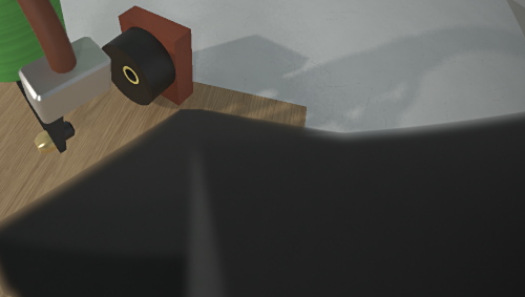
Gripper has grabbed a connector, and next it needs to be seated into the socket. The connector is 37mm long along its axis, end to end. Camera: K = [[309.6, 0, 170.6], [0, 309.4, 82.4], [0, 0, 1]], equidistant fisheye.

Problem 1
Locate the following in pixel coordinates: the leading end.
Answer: (72, 126)
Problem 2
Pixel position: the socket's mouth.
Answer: (130, 75)
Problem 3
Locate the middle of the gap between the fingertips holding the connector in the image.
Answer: (56, 142)
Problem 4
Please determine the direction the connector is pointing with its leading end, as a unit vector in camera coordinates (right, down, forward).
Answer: [0.73, -0.45, 0.51]
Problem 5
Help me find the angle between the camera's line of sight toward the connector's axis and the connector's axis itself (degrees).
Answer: 80
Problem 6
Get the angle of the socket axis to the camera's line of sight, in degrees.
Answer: 65
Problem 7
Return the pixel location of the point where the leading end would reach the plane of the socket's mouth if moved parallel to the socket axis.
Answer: (131, 78)
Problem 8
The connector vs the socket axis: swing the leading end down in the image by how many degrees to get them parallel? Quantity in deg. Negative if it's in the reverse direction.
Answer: -9
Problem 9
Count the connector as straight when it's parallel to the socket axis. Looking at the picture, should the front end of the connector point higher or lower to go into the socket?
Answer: higher
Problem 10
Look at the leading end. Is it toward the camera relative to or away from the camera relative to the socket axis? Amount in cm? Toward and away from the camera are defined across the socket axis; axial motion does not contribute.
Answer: Unclear from this view: somewhere between 0.10 cm away and 1.20 cm away. A closer look or another angle would help.
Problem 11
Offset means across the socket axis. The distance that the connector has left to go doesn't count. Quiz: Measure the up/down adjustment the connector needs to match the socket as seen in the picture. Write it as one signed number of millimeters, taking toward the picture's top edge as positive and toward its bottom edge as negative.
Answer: +2.6 mm
